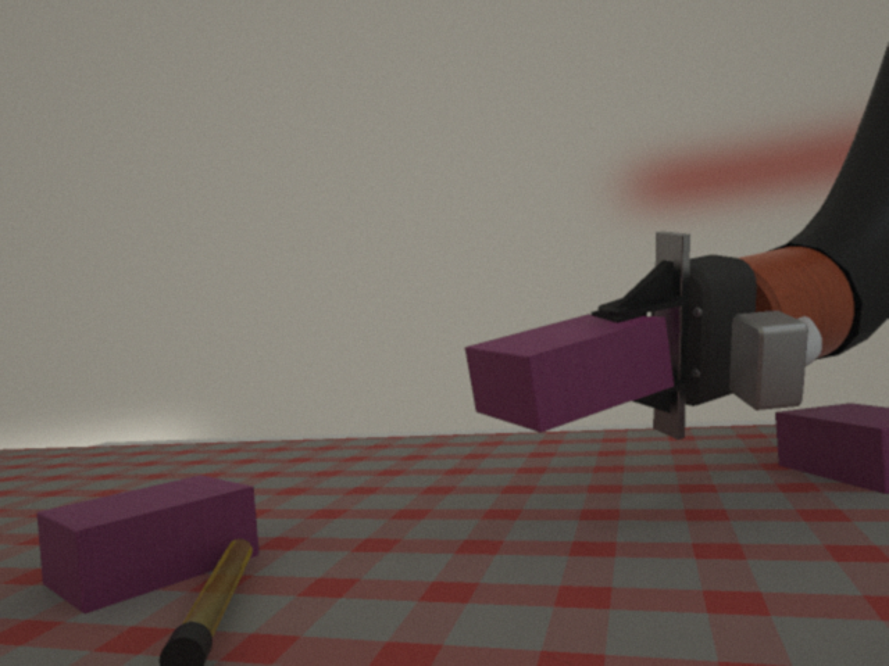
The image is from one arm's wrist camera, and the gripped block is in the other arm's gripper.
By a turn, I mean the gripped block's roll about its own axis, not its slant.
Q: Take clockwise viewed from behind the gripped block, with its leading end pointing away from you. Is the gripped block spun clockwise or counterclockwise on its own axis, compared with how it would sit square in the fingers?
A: clockwise
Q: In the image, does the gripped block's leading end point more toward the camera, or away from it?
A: toward
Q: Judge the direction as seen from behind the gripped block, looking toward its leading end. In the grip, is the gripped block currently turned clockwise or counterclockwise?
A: clockwise
